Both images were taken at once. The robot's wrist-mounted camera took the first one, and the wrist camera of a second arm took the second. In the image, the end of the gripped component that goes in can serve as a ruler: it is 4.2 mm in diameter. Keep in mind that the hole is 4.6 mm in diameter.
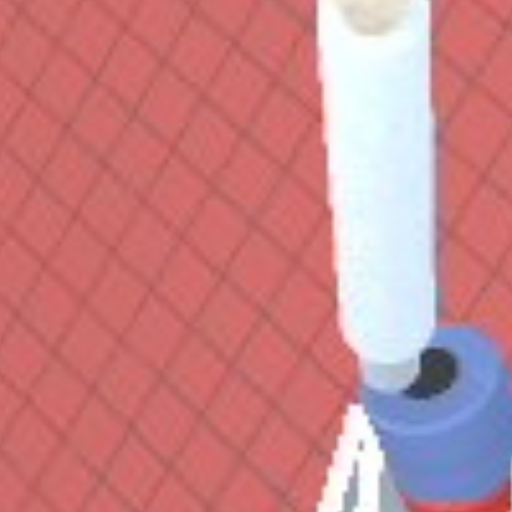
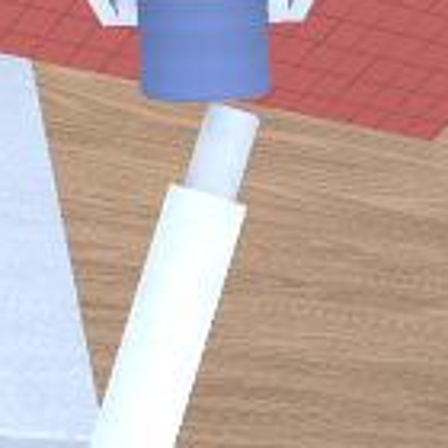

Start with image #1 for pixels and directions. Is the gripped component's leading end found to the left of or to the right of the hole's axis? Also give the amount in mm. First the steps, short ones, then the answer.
Tip at (389, 366), hole at (427, 373)
Gap along the axis ≈ 1.2 mm
Pushed straight in, it lands at (394, 377)
Its miss has a component of 31.6 px to the left
Scale that way ≈ 14.44 px/mm
Offset = 31.6 / 14.44 = 2.2 mm
So: 2.2 mm left
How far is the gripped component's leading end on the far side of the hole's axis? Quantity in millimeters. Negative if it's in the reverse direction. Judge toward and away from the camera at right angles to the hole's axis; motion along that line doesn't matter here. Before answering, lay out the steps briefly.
Image #1: tip at (389, 366), hole at (427, 373)
Image #2: tip at (234, 110), hole at (205, 94)
Let g be the gap along the axis, d the offset away from image #1's camera, and s the offset to the right in image #1
s ≈ -2.2 mm
In image #1 it looks 1.4 mm out along the axis: 0.69 g + 0.72 d + 0.01 s = 1.4
In image #2 it looks 1.3 mm out along the axis: 0.99 g - 0.09 d - 0.07 s = 1.3
Solving: g = 1.2 mm, d = 0.8 mm
So: 0.8
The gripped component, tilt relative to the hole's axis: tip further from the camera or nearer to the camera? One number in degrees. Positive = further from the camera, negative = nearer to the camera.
20
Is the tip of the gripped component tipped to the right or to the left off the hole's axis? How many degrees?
9° left
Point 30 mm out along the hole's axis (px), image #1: (300, 62)
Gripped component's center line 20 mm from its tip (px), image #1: (383, 230)
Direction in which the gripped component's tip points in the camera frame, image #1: [0.01, 0.48, 0.88]
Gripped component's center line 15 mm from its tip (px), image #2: (178, 292)
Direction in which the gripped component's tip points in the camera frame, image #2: [0.29, -0.96, 0.04]
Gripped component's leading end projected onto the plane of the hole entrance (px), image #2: (233, 94)
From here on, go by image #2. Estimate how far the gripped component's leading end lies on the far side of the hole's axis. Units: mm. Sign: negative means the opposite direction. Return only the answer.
-0.6
